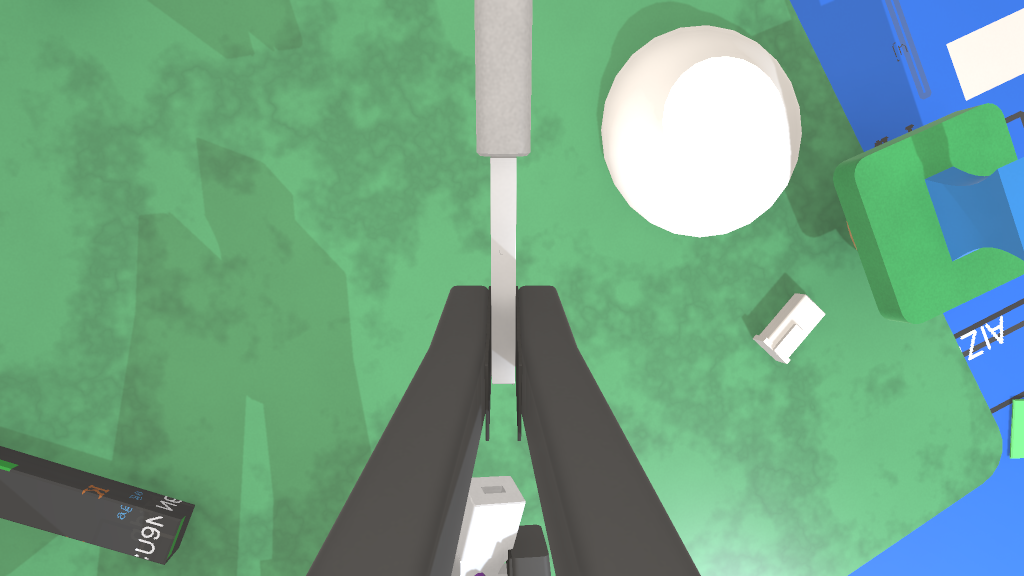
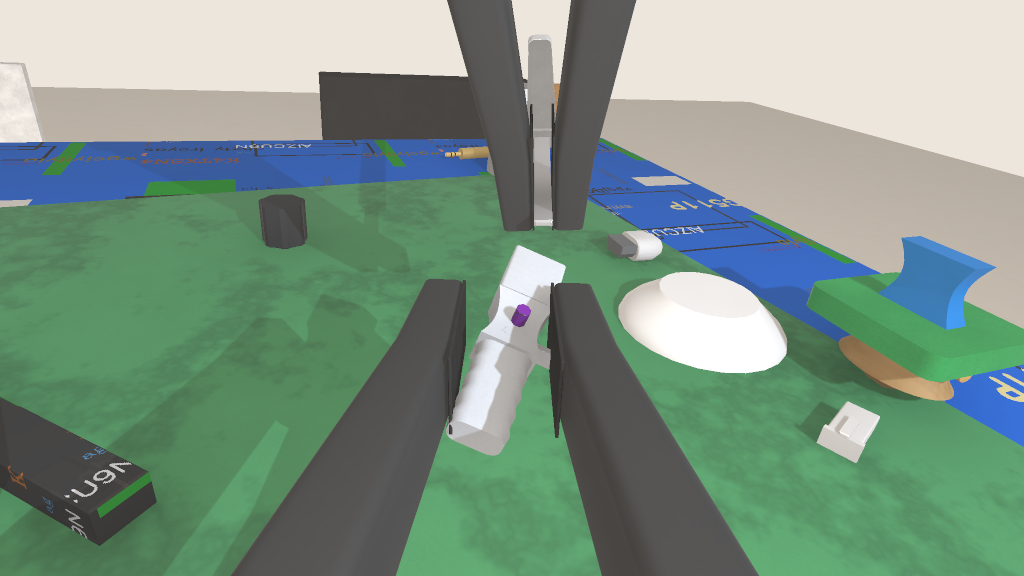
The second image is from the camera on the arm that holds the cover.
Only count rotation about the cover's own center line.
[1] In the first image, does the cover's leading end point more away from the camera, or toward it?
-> Toward

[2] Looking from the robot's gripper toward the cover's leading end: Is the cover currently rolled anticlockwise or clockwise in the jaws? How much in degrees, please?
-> 18 degrees clockwise

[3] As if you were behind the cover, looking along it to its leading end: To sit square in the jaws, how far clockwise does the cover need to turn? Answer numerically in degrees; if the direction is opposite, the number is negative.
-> -18

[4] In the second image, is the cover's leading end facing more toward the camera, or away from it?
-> Away

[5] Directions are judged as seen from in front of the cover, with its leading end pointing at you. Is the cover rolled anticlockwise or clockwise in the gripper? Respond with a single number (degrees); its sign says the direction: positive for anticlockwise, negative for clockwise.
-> 18

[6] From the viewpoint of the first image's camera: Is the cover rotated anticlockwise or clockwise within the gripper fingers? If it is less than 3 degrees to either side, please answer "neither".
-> Anticlockwise
